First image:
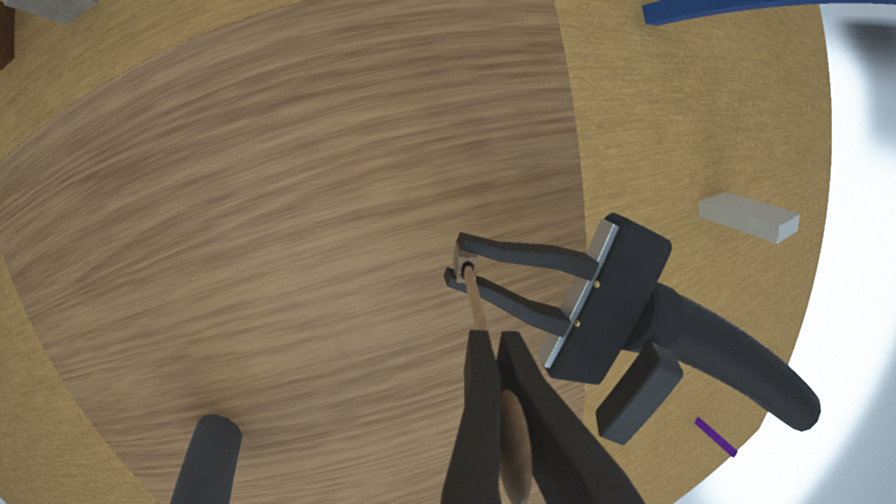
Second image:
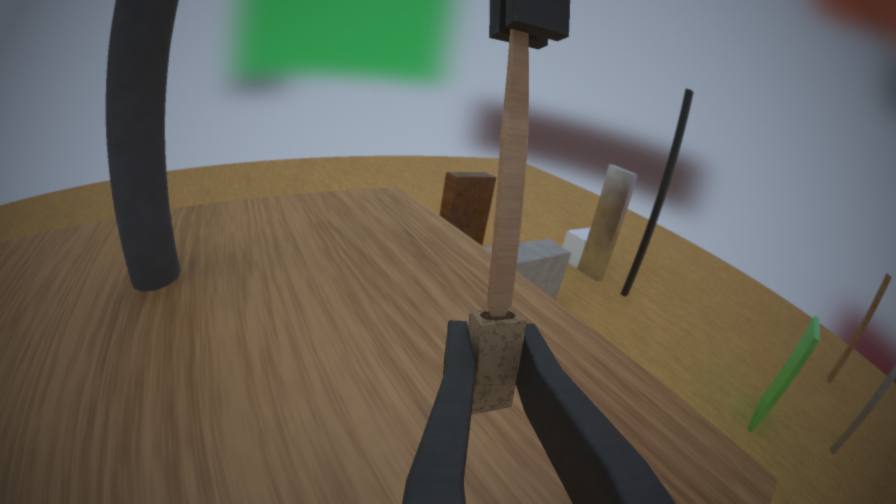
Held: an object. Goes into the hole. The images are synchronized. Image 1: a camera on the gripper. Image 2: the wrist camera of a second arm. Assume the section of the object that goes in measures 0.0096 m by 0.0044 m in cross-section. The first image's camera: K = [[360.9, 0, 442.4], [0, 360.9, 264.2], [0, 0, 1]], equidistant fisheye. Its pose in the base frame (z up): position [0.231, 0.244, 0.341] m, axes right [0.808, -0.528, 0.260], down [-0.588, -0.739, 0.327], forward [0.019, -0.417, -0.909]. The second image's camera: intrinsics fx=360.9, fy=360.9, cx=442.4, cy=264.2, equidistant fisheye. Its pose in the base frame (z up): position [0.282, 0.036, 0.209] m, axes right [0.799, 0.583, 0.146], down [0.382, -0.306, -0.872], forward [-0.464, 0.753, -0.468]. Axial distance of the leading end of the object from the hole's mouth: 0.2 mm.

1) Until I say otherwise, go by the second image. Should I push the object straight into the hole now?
Yes. It's lined up and straight, so push it straight in.
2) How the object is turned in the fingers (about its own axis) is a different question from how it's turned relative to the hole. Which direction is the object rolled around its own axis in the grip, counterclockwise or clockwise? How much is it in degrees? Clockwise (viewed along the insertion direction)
0°
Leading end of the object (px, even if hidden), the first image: (467, 271)
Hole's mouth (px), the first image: (467, 270)
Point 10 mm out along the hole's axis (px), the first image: (468, 276)
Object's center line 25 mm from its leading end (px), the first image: (471, 286)
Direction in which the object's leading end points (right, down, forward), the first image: [-0.03, -0.34, 0.94]
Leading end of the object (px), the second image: (498, 314)
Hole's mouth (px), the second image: (497, 315)
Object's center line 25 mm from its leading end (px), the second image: (505, 246)
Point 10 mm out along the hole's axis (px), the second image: (501, 288)
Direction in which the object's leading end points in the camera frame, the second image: [-0.06, 0.96, 0.27]
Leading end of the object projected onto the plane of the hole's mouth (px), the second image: (497, 315)
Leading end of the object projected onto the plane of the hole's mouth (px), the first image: (467, 270)
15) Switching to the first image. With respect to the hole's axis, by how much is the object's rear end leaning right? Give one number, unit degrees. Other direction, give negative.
0
